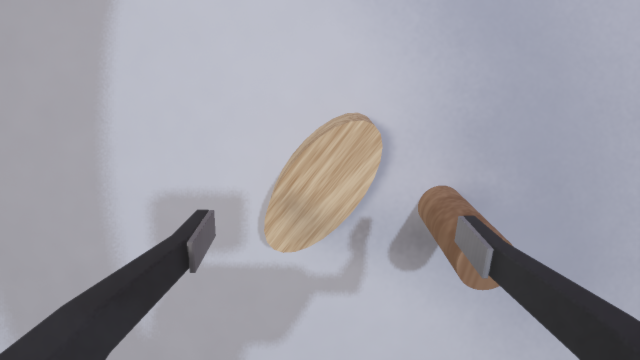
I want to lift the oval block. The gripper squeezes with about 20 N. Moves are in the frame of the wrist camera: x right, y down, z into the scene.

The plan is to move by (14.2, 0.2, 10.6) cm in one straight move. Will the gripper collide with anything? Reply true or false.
true

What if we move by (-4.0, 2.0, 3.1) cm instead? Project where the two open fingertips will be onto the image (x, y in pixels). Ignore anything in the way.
(149, 257) and (350, 261)

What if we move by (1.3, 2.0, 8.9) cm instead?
(275, 238) and (427, 242)
